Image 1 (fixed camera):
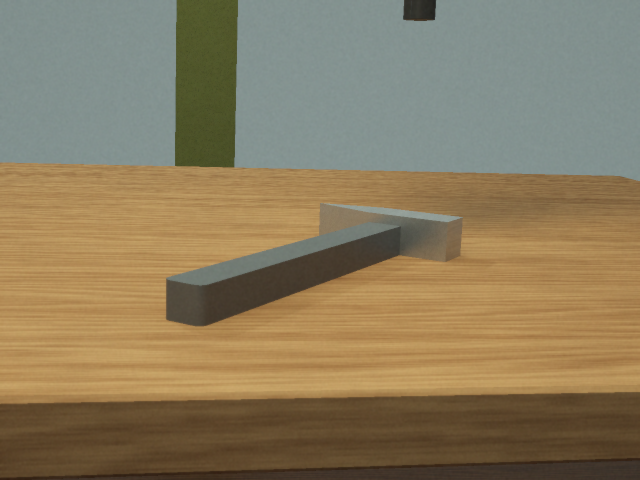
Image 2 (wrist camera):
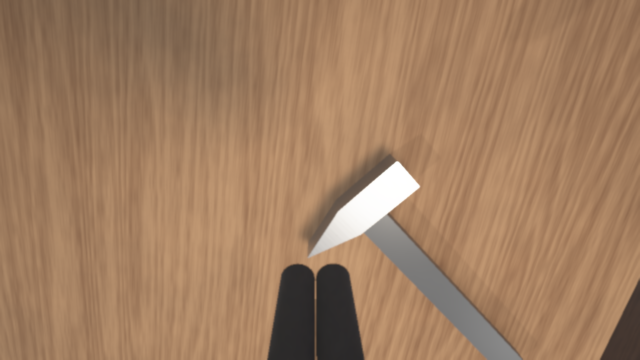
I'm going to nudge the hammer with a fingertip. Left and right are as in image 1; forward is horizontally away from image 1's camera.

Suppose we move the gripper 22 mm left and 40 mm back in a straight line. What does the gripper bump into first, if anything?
Nothing
